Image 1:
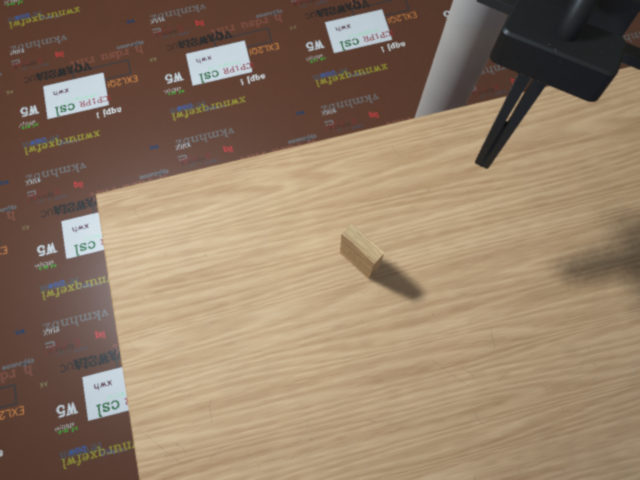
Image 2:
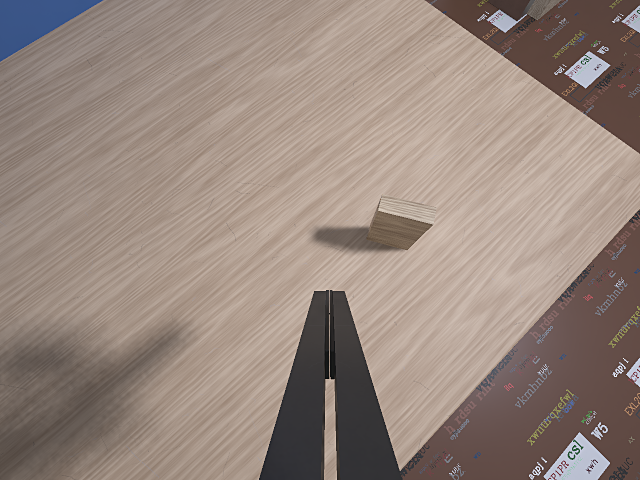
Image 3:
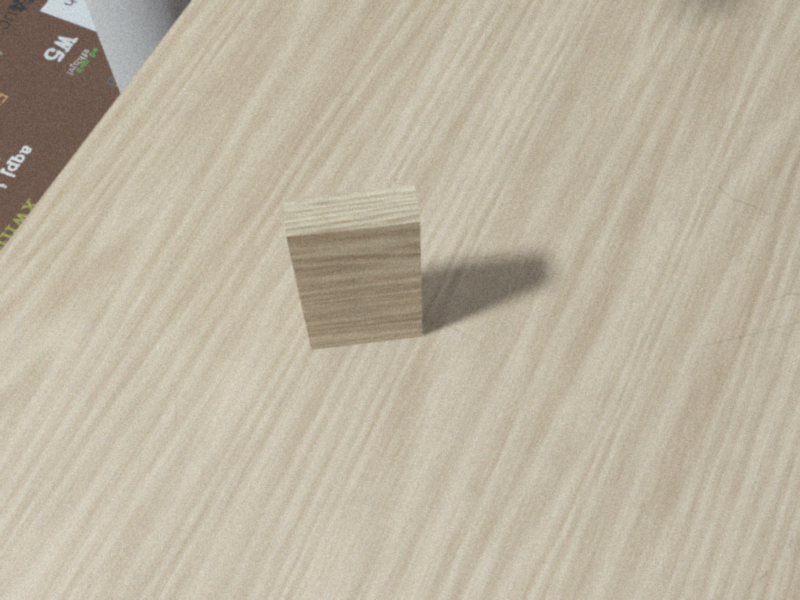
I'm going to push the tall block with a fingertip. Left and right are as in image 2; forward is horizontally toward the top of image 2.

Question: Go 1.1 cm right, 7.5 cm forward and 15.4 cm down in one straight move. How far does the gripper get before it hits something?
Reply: All the way
